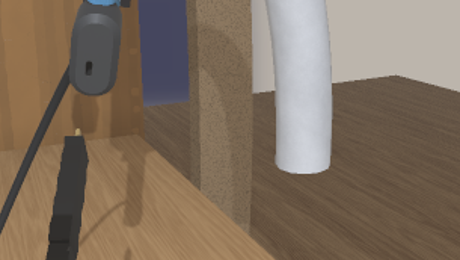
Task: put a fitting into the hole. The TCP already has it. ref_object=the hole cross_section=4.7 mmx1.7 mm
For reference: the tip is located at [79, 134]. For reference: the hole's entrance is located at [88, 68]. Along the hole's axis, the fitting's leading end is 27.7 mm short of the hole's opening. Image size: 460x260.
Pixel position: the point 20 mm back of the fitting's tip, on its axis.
[70, 195]

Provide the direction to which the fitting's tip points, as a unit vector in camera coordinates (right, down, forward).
[0.07, -0.61, 0.79]

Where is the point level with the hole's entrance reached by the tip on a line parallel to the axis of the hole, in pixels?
[88, 80]

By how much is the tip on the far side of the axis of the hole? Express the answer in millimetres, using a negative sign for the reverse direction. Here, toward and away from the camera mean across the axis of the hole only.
3.9

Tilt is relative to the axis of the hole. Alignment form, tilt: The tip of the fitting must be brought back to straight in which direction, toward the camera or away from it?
The tip must be brought back 8° away from the camera.

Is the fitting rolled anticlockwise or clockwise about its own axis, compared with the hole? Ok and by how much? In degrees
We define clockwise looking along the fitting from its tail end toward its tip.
Hard to tell from this view: probably between 2° clockwise and 26° anticlockwise. I'd look again from closer, or from another side.

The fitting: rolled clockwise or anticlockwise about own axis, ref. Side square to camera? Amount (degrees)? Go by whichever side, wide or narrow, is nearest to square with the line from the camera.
Hard to tell from this view: somewhere between 2° anticlockwise and 31° anticlockwise. I'd look again from closer, or from another side.
